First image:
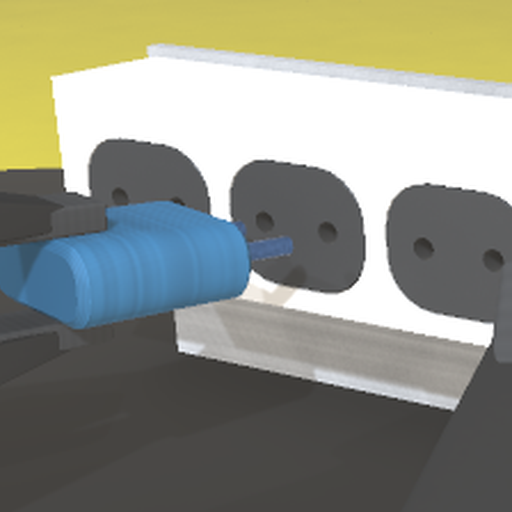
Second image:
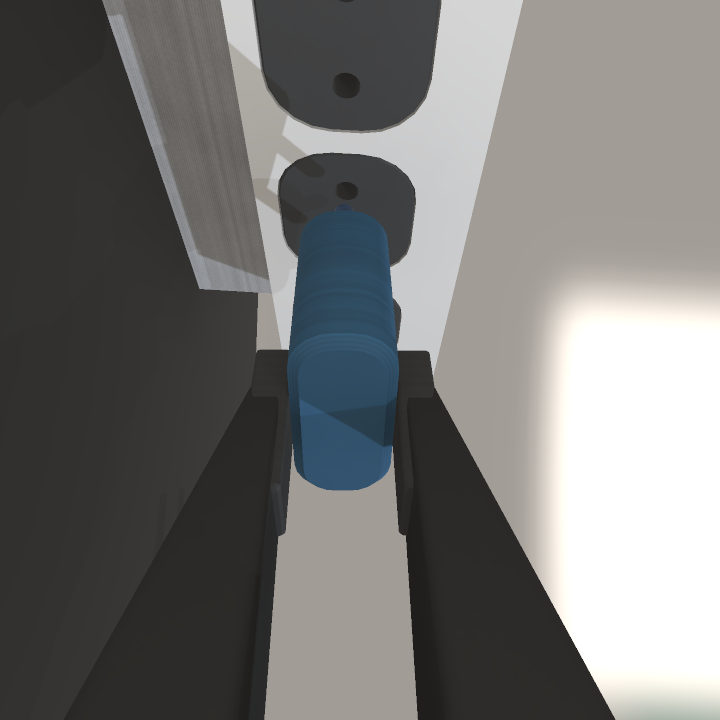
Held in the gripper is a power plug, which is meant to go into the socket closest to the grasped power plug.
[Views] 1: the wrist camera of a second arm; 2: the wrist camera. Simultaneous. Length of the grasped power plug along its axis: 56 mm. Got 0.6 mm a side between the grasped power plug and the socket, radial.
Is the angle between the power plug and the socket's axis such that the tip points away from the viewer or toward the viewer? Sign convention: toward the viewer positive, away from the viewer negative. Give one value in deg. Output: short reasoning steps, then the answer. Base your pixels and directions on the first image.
If it were straight, the power plug would be seen about 43° from end-on
It's seen about 57° from end-on
Its tail end leans 57 - 43 = 14° away from the viewer, so its tip points toward the viewer
Answer: 14
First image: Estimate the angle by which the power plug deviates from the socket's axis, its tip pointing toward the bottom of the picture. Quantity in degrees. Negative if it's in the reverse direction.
11
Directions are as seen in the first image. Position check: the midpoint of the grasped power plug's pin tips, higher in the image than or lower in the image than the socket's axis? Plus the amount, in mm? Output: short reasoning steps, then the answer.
Tip at (265, 237), socket at (295, 227)
Gap along the axis ≈ 9.9 mm
Pushed straight in, it lands at (291, 226)
Its miss has a component of 2.4 px toward the top of the picture
Scale that way ≈ 4.08 px/mm
Offset = 2.4 / 4.08 = 0.6 mm
Answer: higher, 0.6 mm
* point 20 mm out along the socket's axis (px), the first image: (241, 249)
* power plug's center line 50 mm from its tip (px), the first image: (62, 270)
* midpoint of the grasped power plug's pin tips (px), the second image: (343, 247)
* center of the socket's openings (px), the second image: (346, 219)
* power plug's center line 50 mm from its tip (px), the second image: (343, 401)
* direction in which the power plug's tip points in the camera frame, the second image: [-0.02, -0.68, 0.73]
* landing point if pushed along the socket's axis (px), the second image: (346, 216)
